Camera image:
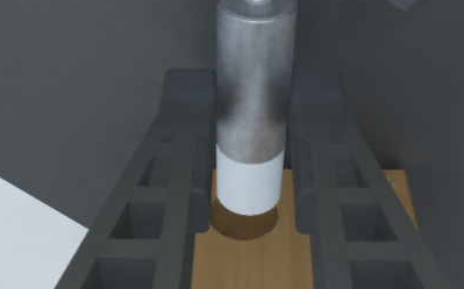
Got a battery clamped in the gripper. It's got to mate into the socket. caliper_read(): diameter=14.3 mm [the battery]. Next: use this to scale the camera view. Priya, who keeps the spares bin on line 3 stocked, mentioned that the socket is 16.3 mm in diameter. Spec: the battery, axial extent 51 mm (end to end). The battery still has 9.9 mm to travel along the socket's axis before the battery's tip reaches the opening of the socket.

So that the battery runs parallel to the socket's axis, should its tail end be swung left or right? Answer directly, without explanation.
left

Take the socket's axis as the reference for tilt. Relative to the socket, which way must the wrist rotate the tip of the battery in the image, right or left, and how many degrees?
Right, 2 degrees

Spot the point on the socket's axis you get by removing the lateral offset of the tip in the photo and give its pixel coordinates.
x=243, y=182

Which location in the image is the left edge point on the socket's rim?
x=209, y=210

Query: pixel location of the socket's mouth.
x=243, y=210

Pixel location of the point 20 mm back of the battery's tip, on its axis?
x=251, y=125

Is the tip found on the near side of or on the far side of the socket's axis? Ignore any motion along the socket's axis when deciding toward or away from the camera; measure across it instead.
near side

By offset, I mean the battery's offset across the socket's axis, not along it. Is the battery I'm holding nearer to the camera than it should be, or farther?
It's nearer than it should be.

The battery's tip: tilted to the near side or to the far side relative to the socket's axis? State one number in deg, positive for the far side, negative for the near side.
-1

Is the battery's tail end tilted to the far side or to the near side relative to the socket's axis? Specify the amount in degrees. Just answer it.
1° to the far side

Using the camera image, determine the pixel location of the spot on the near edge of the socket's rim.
x=243, y=238

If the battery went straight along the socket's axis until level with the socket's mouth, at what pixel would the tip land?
x=248, y=220

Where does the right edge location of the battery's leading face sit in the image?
x=280, y=192

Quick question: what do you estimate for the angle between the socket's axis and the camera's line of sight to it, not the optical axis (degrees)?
40

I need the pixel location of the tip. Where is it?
x=248, y=192

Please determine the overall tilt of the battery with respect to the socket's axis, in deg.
2
